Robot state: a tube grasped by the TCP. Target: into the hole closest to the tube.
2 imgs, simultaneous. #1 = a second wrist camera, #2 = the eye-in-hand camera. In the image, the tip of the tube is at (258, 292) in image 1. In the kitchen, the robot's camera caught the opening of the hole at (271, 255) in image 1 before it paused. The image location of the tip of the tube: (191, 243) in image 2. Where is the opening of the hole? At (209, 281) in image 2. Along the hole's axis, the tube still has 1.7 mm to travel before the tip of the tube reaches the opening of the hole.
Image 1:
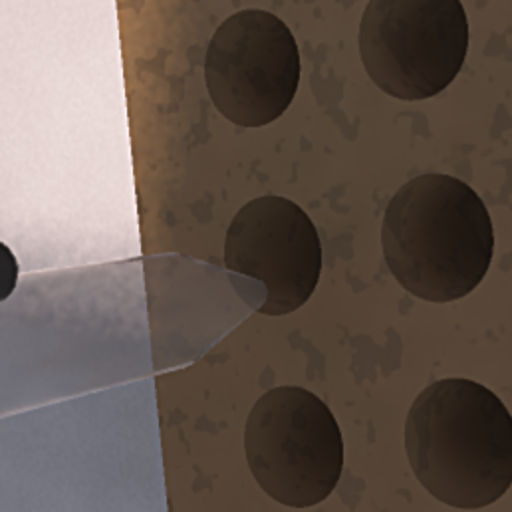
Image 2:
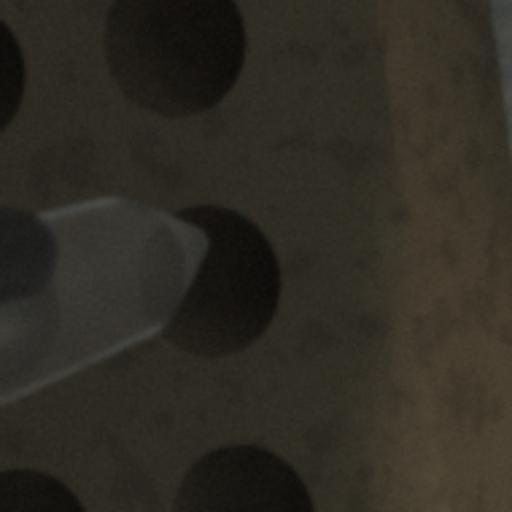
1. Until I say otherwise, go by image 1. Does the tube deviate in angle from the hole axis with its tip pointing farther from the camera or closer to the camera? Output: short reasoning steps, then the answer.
Tip at (258, 292)
20 mm back along its center line: (22, 341)
If it were straight, that would be at (44, 349)
The difference has a component of 21.2 px farther from the camera
At about 10.5 px/mm, that's 21.2 / 10.5 = 2.0 mm
Its back end leans asin(2.0 / 20) = 6° that way, so its tip points closer to the camera
Answer: closer
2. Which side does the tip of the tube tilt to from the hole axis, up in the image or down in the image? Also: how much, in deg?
down, 3 deg
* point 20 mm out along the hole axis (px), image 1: (67, 299)
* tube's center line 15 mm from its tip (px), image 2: (37, 298)
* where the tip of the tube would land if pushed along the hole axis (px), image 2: (208, 238)
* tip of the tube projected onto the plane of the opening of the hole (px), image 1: (271, 288)
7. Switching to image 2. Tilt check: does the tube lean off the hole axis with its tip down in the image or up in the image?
up
